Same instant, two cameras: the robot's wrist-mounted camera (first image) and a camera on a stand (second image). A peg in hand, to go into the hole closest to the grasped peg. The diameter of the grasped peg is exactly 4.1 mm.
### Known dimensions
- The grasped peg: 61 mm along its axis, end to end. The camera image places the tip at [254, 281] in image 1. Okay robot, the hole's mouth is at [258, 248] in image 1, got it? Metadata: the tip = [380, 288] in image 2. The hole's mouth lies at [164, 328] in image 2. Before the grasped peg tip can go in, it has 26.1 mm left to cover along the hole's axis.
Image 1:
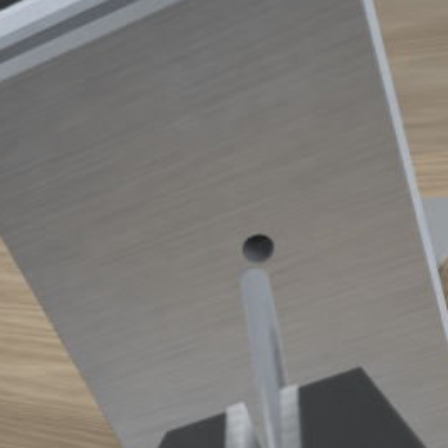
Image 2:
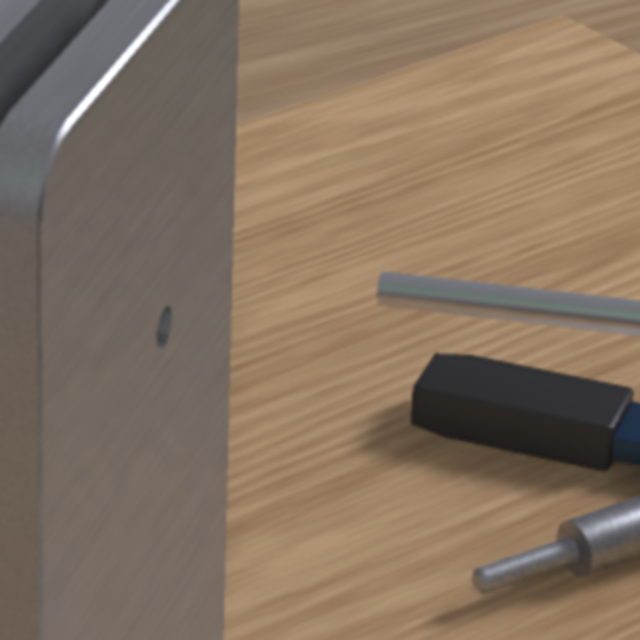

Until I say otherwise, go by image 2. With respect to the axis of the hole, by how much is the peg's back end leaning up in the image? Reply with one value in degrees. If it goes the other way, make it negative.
+4

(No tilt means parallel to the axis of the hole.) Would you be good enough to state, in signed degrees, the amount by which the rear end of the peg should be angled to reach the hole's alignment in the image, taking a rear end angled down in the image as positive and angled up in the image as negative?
+4°

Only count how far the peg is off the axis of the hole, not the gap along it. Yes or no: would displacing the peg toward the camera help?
No

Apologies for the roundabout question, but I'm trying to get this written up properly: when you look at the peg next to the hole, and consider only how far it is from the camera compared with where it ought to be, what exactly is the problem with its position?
It's too close to the camera

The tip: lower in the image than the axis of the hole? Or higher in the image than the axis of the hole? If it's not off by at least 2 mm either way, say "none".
Higher

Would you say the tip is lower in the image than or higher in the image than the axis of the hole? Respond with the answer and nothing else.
Higher
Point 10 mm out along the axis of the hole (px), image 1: [262, 280]
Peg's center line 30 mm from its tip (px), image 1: [275, 402]
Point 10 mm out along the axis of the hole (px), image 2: [243, 343]
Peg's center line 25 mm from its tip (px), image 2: [595, 313]
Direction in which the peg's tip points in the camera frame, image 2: [-0.94, -0.11, 0.32]
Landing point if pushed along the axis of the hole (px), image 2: [168, 249]
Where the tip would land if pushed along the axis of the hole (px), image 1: [245, 195]

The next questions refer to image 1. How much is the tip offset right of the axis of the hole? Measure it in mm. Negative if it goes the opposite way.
-1

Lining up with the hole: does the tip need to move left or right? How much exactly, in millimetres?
Right, 1 mm
